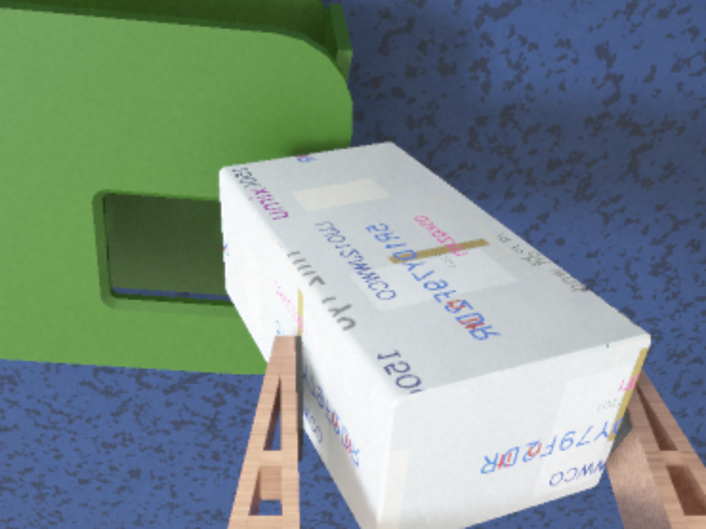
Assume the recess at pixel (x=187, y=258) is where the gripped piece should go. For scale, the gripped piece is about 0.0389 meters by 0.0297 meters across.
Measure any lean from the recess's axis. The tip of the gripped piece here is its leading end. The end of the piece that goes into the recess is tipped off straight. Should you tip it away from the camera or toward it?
toward
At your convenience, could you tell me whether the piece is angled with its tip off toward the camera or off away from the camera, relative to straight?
Away
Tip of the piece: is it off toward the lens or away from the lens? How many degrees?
Away from the lens, 6.6°
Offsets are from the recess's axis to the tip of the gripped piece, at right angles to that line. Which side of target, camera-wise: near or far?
Near.
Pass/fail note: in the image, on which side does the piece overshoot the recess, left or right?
Right
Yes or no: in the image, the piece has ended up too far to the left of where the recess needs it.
No
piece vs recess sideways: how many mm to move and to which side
27.1 mm, left
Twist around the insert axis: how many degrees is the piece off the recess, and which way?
5.0°, counterclockwise
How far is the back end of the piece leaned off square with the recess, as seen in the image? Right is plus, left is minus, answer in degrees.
19.1°
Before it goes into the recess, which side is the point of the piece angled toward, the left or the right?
It's angled toward the left.
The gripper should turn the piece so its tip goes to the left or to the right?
So the tip goes to the right.
